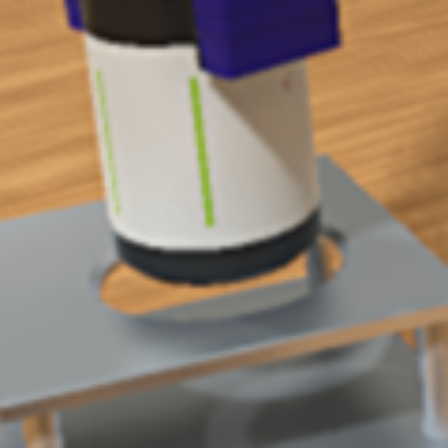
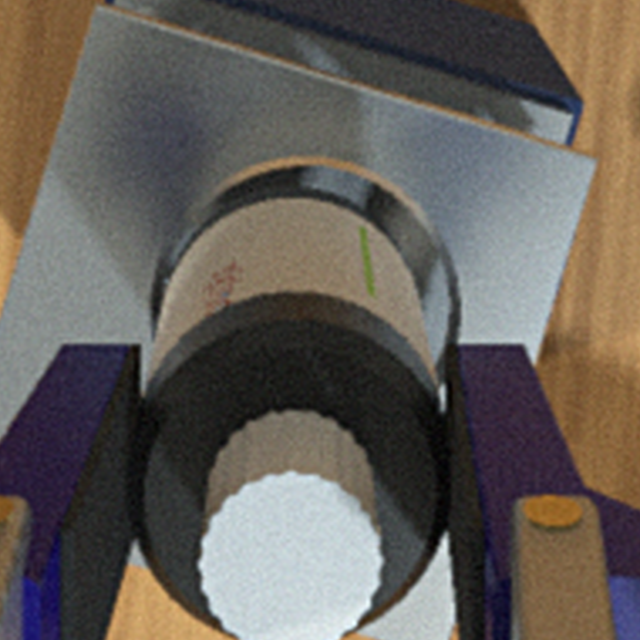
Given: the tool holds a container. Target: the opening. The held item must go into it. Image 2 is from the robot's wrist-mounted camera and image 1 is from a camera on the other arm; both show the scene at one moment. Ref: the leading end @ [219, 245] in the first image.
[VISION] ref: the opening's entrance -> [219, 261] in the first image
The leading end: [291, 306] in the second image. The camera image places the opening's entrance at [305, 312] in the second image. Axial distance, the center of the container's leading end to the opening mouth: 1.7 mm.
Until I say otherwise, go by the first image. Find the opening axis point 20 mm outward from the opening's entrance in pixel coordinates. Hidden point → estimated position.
[202, 138]
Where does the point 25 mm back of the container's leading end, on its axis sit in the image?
[201, 93]
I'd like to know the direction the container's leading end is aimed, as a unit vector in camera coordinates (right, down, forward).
[0.11, 0.94, 0.32]
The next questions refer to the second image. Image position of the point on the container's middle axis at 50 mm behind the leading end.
[290, 511]
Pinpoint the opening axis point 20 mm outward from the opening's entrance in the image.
[300, 379]
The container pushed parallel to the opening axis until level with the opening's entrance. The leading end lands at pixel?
[292, 301]
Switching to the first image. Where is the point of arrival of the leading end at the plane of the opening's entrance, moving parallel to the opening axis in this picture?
[220, 256]
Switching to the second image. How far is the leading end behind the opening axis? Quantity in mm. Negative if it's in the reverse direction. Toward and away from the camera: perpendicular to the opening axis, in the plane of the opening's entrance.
-1
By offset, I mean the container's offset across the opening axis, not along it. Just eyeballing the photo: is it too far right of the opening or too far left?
It's too far left.
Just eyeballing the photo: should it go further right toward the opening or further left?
It should go further right.
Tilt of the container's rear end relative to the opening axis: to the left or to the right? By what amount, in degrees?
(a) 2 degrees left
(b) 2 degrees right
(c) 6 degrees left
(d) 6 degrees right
b
